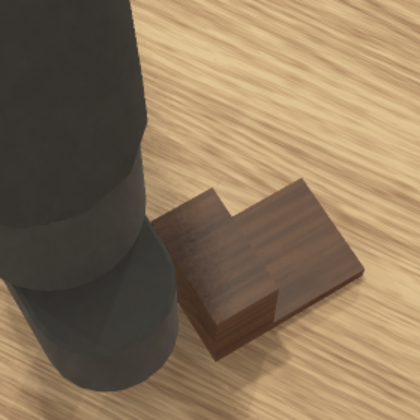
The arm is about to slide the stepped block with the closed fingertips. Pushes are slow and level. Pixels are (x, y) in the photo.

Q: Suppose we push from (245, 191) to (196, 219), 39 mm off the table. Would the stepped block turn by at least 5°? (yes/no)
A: yes
